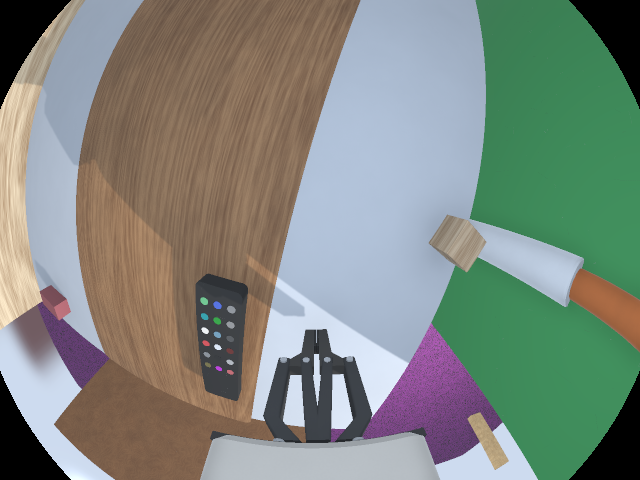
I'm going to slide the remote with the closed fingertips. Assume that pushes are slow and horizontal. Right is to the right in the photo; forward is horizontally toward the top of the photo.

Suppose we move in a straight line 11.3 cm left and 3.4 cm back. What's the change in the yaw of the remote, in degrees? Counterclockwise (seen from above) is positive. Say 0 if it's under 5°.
21
